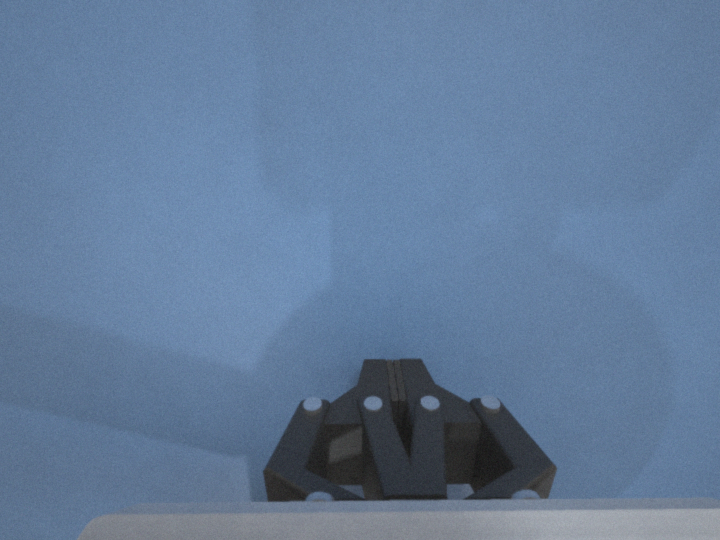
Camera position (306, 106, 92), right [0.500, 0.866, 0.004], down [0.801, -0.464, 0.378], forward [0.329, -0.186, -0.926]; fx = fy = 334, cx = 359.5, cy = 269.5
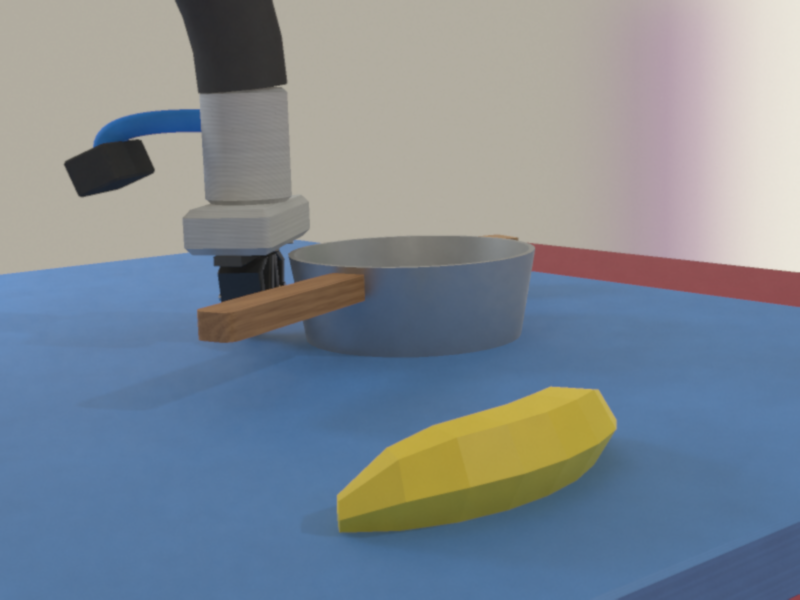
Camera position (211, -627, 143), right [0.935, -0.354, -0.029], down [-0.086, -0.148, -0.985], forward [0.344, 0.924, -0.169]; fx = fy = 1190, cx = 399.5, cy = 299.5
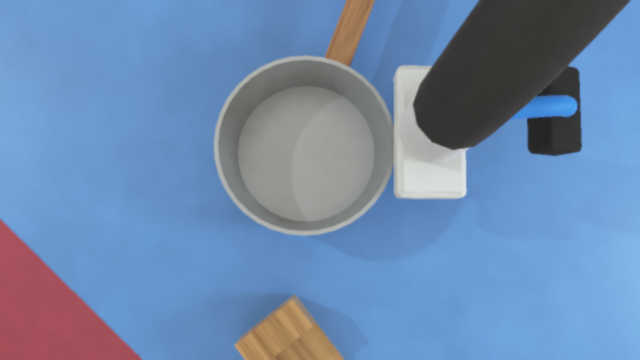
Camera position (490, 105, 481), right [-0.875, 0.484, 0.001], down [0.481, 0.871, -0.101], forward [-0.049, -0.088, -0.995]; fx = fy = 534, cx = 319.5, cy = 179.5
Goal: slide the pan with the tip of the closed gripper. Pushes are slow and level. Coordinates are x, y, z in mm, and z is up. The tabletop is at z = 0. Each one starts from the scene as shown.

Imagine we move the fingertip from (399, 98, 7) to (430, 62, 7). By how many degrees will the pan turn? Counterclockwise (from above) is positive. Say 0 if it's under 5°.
0

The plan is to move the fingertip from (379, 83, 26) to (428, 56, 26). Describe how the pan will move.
It slides along with almost no turn.
